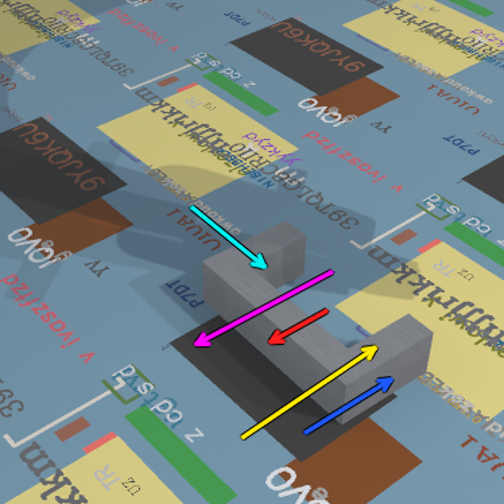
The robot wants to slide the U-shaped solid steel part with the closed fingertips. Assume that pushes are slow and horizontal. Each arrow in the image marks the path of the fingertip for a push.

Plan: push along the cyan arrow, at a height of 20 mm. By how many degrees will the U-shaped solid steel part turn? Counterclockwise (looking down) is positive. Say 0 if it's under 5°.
0
